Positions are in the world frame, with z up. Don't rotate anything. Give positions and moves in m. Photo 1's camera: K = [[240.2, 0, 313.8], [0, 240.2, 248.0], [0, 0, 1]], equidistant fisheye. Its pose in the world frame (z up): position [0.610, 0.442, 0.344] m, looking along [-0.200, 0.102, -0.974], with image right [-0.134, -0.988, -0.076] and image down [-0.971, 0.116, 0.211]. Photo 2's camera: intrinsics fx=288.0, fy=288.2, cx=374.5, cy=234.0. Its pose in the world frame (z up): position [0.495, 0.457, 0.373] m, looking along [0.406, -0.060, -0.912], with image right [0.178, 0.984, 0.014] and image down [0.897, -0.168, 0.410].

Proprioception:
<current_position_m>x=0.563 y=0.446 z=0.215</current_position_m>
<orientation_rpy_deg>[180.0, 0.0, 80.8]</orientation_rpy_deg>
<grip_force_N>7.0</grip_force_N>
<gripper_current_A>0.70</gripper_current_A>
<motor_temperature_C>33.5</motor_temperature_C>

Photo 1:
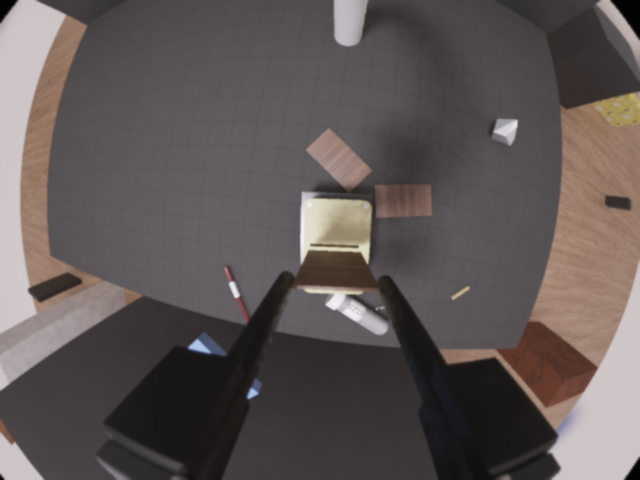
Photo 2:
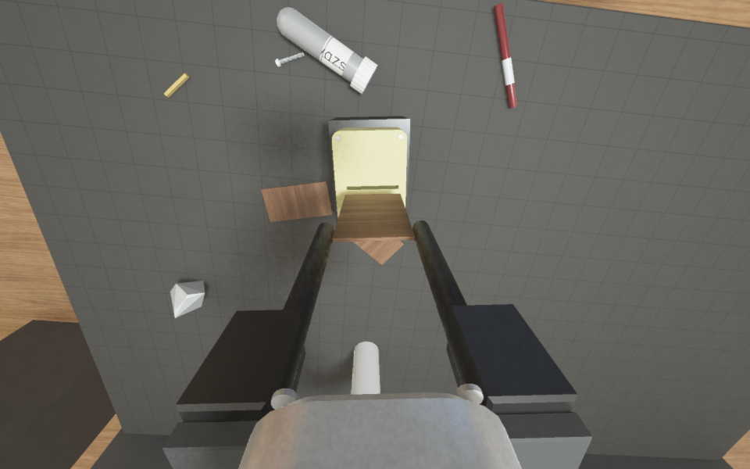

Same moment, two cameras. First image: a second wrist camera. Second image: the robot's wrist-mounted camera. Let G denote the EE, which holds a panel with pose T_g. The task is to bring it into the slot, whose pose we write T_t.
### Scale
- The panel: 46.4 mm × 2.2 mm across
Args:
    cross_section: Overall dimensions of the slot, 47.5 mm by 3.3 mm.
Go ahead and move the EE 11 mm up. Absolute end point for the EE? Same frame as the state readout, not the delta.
x=0.563 y=0.446 z=0.226

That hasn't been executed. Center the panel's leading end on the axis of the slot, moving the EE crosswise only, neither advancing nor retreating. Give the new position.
x=0.563 y=0.446 z=0.215
